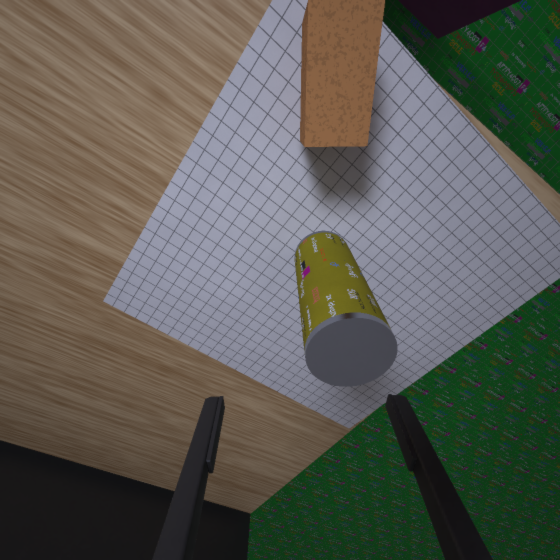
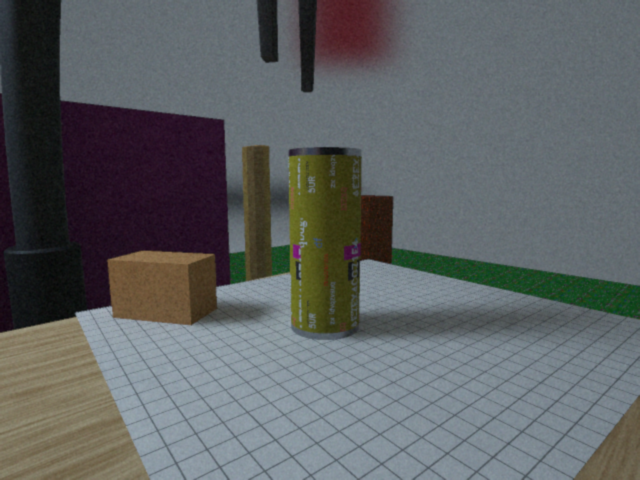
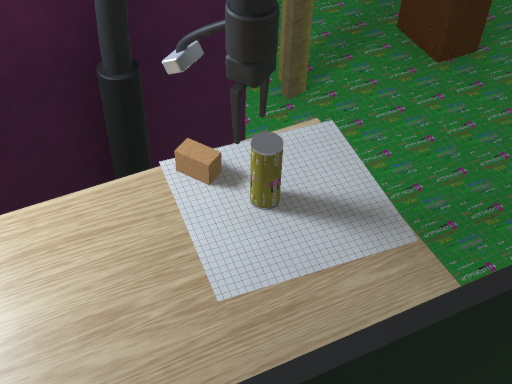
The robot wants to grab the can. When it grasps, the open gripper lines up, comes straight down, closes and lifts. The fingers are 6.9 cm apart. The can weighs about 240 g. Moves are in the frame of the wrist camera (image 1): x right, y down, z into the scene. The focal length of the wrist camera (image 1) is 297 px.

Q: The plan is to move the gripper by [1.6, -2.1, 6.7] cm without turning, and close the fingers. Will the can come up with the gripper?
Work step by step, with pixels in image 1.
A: Open fingertips: [267, 327] and [373, 326]
Their height above the table: 10.8 cm
Way in: a finger hits the can at [389, 350].
Answer: No

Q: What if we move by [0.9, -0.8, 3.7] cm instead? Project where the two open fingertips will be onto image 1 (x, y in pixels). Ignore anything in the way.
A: [253, 359] and [379, 358]

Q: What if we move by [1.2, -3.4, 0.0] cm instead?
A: [251, 321] and [413, 319]

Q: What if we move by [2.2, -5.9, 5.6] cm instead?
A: [276, 268] and [389, 267]

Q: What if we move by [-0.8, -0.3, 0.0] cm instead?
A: [206, 395] and [368, 393]

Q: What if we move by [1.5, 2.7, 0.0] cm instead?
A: [258, 464] and [420, 462]

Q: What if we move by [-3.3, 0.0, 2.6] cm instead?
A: [169, 380] and [303, 379]

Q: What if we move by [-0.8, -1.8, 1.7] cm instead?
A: [215, 349] and [357, 347]
